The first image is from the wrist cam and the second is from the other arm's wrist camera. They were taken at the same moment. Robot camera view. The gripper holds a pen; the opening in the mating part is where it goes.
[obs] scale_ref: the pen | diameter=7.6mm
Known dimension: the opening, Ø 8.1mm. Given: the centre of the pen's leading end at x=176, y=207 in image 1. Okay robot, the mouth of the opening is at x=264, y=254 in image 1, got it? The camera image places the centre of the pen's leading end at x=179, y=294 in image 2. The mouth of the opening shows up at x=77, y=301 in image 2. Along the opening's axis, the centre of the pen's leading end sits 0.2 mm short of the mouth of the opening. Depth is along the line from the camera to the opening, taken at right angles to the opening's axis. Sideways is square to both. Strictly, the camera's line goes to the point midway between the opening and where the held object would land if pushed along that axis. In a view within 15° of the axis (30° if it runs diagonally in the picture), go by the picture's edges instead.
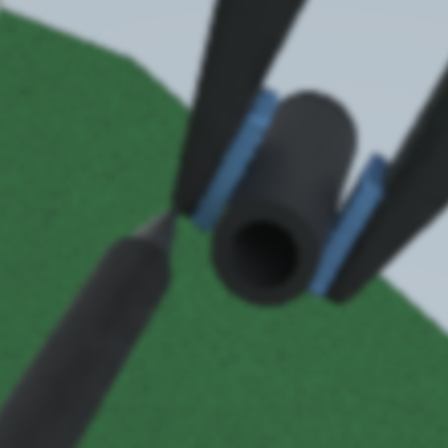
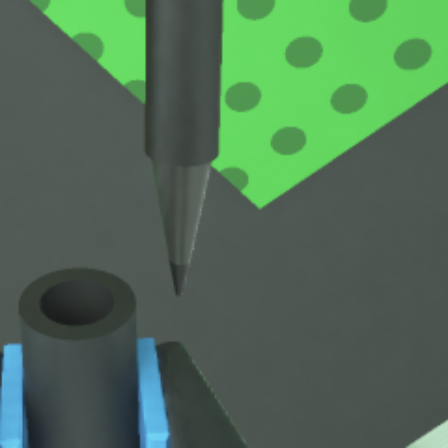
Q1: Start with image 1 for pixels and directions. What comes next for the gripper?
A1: Swing the pen's tail end 2 degrees to the right and 3 degrees nearer to the camera, pivoting on its leading end. Shift the pen 11.1 mm to the right. Then slide it straight in.
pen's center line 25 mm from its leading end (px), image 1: x=115, y=305
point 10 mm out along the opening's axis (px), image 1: x=249, y=291
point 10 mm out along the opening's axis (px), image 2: x=72, y=220
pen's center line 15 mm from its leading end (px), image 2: x=181, y=166
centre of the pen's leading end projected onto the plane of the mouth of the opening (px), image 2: x=179, y=295
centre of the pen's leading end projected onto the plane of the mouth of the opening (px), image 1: x=176, y=206
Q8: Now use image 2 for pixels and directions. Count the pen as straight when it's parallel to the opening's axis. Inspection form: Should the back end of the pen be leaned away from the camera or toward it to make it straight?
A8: The back end should be leaned 3° toward the camera.
